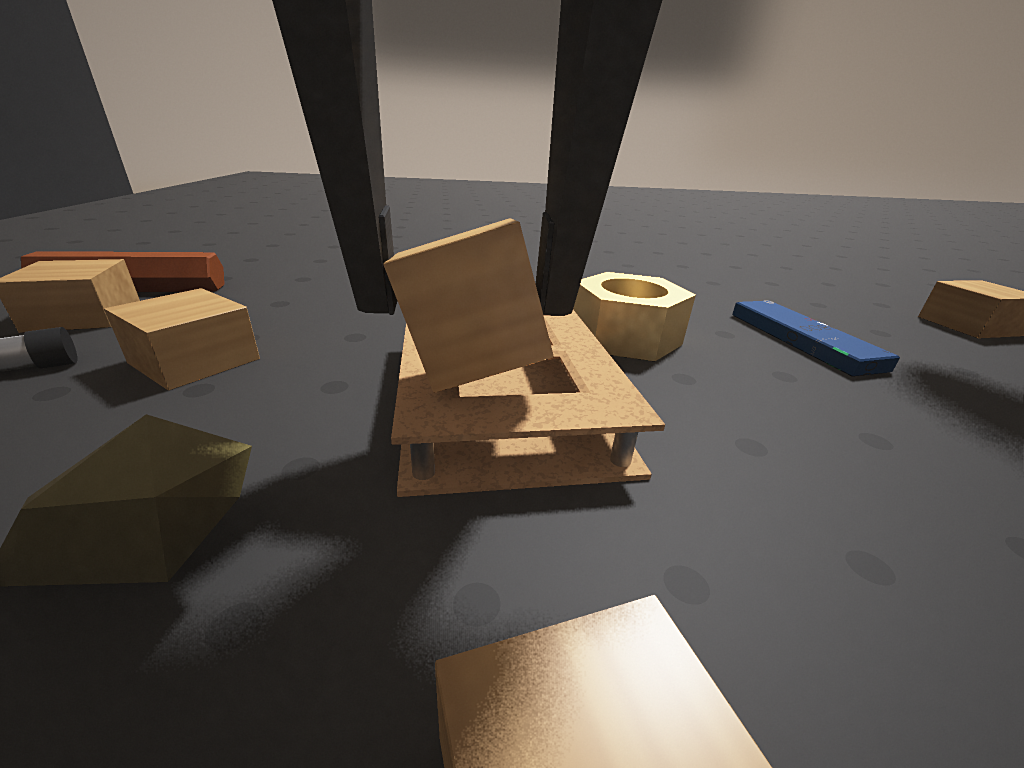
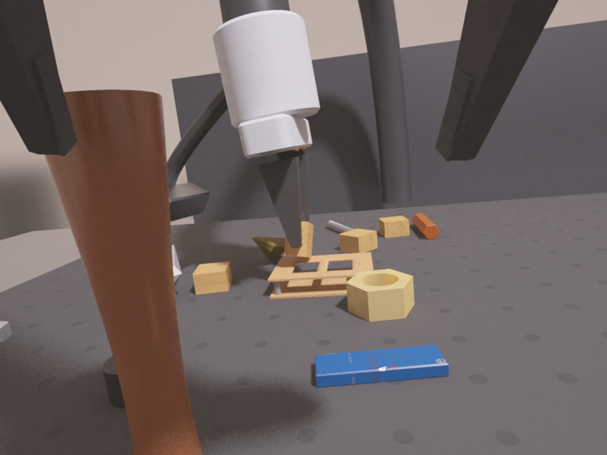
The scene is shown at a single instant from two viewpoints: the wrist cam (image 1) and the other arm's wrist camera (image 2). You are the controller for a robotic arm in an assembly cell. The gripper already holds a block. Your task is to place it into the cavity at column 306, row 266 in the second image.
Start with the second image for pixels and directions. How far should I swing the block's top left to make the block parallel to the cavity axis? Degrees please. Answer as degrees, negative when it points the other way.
10
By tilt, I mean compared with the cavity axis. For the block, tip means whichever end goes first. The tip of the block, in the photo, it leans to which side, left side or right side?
left
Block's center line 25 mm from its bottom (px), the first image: (457, 254)
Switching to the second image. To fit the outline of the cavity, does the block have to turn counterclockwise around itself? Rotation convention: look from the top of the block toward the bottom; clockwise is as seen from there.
Yes
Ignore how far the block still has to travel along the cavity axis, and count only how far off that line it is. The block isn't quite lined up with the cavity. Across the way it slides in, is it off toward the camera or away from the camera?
away
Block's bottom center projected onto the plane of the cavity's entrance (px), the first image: (490, 386)
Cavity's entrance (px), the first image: (514, 371)
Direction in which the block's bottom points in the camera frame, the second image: [-0.08, 0.99, -0.08]
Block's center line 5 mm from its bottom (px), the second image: (298, 250)
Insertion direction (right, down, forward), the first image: [-0.05, 0.86, 0.50]
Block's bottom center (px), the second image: (298, 256)
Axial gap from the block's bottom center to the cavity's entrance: 7 mm
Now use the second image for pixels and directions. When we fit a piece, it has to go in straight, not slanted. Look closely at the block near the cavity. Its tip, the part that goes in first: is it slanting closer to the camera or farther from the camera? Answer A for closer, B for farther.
A
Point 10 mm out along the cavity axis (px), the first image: (517, 335)
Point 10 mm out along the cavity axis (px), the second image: (304, 254)
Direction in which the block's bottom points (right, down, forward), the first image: [0.27, 0.87, 0.40]
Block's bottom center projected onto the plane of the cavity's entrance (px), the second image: (298, 264)
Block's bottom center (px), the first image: (491, 361)
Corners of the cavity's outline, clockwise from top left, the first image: (455, 356), (560, 353), (581, 389), (459, 393)
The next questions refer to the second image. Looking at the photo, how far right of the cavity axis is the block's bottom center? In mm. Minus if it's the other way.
-6
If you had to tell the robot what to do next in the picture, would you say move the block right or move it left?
I'd say move it right.
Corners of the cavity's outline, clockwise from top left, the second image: (296, 261), (319, 260), (316, 271), (291, 272)
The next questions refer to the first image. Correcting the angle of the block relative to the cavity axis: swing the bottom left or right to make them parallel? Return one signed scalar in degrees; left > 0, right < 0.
19
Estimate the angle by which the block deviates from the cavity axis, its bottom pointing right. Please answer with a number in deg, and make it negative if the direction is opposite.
19
